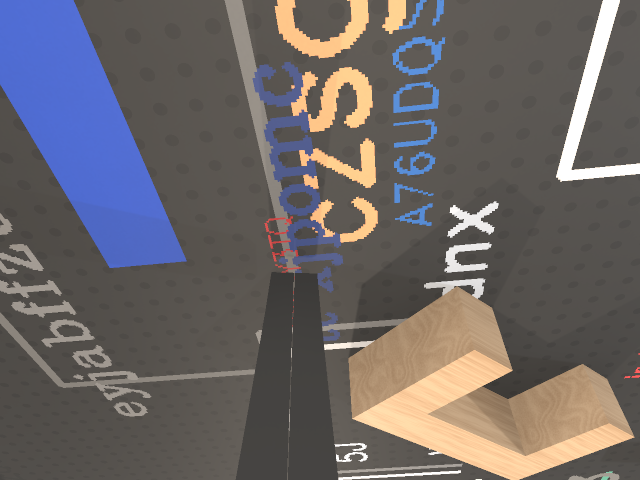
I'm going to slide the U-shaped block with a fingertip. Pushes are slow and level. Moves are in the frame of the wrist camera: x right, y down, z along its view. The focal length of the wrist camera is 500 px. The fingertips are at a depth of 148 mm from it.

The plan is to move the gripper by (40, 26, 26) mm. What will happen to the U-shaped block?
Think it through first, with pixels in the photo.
The push goes from (293, 288) to (412, 357).
In the photo, it goes mostly right.
The center of mass is at (476, 403). Projected to the push's height, it's at (474, 392).
The push's line passes through the center of mass.
Pushing right, through the center of mass, slides it with almost no turn.
Answer: It slides along with almost no turn.
